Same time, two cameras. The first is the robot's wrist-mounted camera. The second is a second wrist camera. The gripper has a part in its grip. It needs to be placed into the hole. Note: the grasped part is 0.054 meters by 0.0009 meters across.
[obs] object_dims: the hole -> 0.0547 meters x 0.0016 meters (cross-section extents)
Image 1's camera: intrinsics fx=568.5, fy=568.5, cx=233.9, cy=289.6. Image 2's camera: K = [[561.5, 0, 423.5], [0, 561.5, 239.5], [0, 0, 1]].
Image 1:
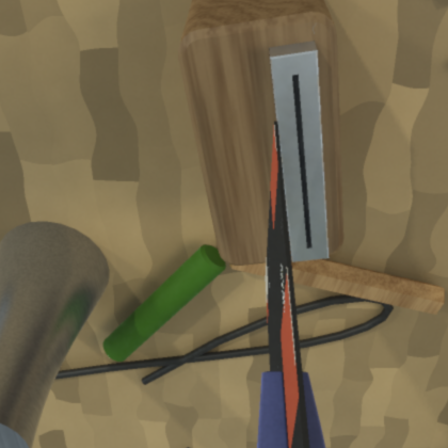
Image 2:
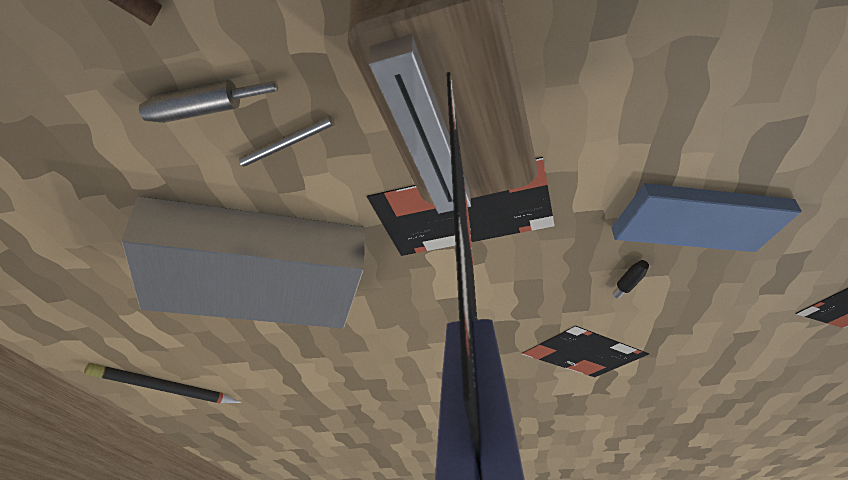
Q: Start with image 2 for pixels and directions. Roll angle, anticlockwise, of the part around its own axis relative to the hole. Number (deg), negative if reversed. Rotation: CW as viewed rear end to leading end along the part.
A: -9
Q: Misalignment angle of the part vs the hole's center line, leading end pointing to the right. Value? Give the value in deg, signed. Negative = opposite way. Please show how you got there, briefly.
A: Leading end at (459, 158)
50 mm back along its center line: (469, 304)
If it were straight, that would be at (475, 318)
The difference has a component of 5.2 px to the left
At about 4.54 px/mm, that's 5.2 / 4.54 = 1.1 mm
Its rear end leans asin(1.1 / 50) = 1° that way, so its leading end points to the right
So: +1
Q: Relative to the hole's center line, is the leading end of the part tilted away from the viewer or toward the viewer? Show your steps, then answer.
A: Leading end at (459, 158)
50 mm back along its center line: (469, 304)
If it were straight, that would be at (475, 318)
The difference has a component of 13.2 px toward the viewer
At about 2.18 px/mm, that's 13.2 / 2.18 = 6.1 mm
Its rear end leans asin(6.1 / 50) = 7° that way, so its leading end points away from the viewer
So: Away
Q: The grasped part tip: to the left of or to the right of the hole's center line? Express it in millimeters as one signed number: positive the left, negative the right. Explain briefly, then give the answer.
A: Leading end at (459, 158), hole at (427, 146)
Gap along the axis ≈ 11.9 mm
Pushed straight in, it lands at (456, 128)
Its miss has a component of 30.7 px to the right
Scale that way ≈ 3.4 px/mm
Offset = 30.7 / 3.4 = 9.0 mm
So: -9.0
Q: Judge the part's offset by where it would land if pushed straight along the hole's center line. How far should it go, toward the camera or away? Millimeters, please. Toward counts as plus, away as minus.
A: -6.0 mm
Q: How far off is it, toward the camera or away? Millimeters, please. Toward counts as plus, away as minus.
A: +6.0 mm
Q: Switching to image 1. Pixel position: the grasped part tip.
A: (270, 209)
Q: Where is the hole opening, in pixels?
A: (303, 170)
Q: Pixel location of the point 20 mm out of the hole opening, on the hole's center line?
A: (309, 208)
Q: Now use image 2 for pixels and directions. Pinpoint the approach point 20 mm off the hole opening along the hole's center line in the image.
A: (430, 197)
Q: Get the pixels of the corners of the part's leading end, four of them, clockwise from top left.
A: (447, 76), (450, 76), (469, 222), (466, 222)
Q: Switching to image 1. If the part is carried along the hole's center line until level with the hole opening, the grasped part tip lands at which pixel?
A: (269, 187)
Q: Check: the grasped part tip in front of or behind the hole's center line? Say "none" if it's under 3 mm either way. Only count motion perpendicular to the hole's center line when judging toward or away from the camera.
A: Behind
